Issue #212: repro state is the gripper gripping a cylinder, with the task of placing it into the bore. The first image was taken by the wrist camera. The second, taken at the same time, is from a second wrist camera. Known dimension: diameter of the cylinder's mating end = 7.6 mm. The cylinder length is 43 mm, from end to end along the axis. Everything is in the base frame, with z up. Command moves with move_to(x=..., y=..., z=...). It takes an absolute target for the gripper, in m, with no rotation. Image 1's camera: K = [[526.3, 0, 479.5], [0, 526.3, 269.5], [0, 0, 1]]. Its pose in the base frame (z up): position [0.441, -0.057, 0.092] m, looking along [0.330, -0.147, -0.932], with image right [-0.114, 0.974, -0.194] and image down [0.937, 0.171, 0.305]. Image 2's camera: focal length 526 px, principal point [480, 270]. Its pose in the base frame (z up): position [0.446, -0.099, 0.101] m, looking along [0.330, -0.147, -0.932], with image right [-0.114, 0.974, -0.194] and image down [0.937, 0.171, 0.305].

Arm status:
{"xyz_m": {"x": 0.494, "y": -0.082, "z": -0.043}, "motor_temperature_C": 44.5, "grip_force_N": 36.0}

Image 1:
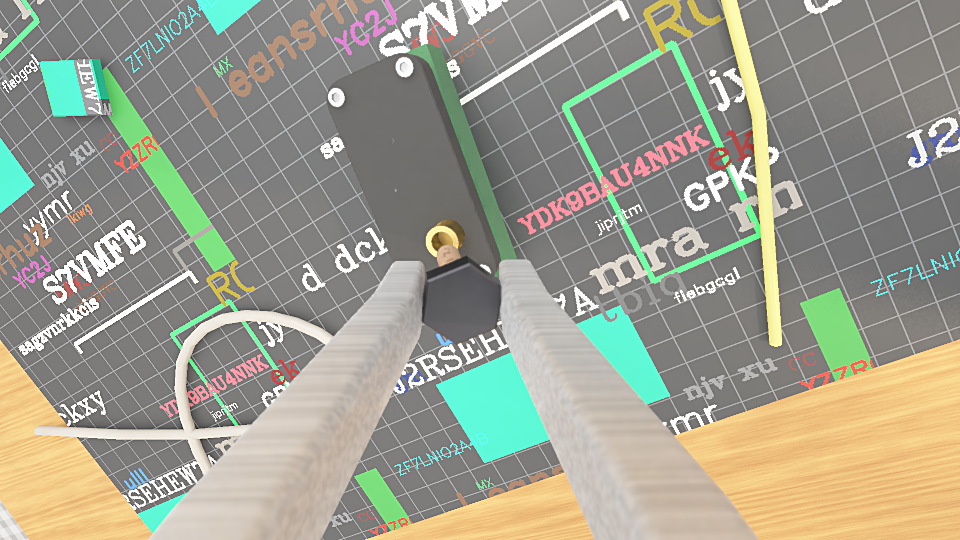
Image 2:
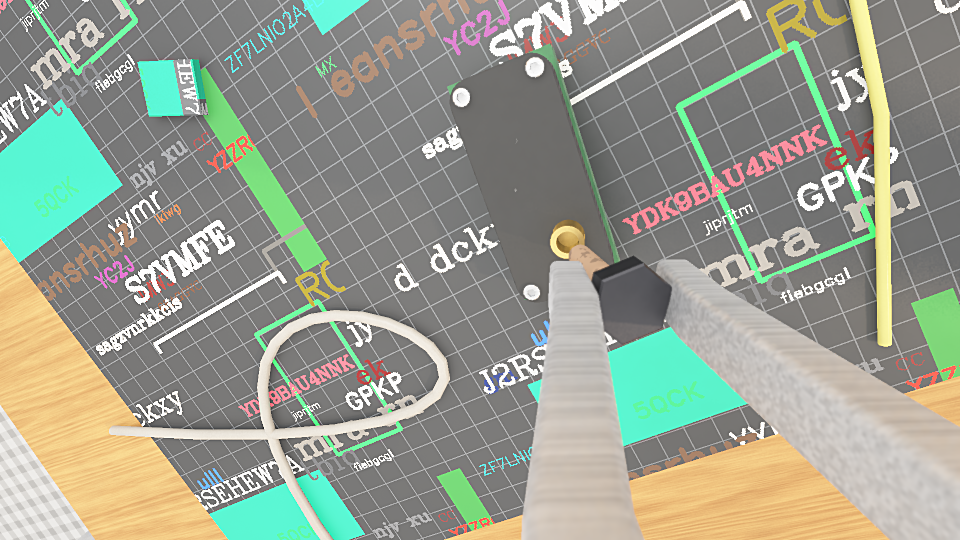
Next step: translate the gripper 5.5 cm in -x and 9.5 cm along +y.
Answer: move_to(x=0.439, y=0.013, z=-0.043)

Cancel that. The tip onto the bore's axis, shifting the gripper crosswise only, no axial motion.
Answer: move_to(x=0.493, y=-0.086, z=-0.043)
